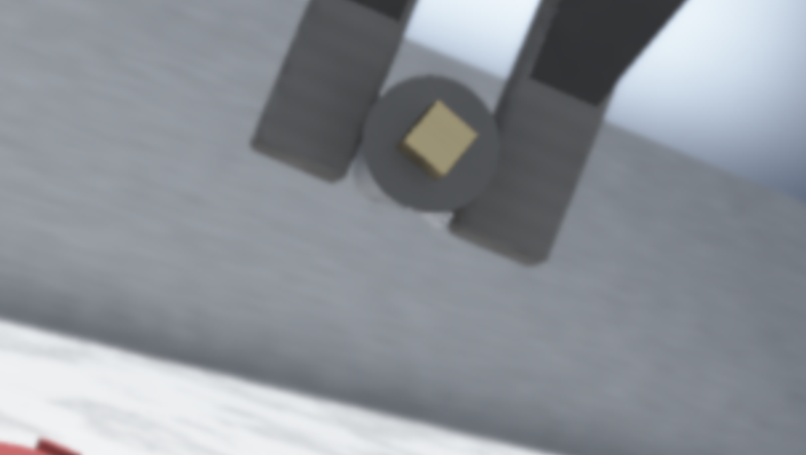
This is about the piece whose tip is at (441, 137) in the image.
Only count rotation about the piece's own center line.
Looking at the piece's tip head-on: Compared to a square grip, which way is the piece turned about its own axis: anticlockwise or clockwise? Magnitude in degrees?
17 degrees clockwise

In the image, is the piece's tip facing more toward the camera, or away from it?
Toward

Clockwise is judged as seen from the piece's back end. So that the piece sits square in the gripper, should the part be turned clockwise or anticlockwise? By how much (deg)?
17 degrees clockwise
